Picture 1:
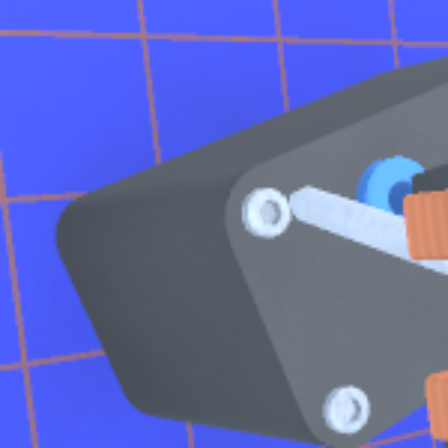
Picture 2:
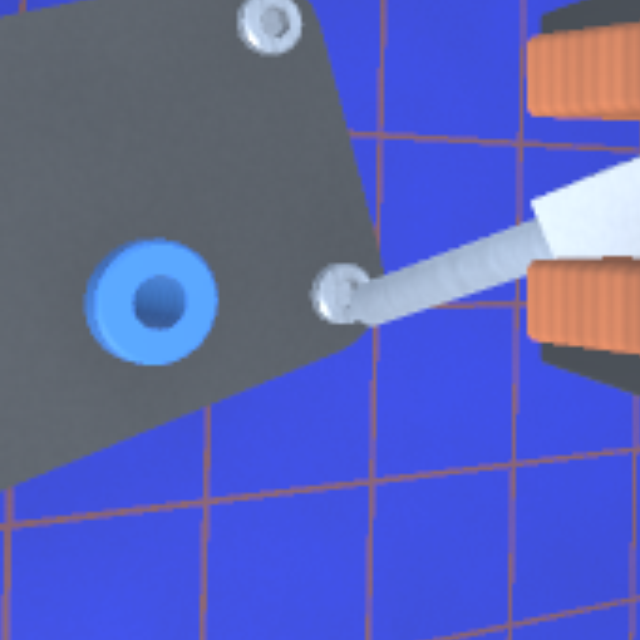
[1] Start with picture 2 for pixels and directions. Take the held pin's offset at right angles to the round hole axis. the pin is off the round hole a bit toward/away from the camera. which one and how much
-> away, 17.5 mm
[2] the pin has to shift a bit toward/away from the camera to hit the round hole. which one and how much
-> toward, 17.5 mm
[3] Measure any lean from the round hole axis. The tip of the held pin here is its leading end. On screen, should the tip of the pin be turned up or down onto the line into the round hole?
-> up
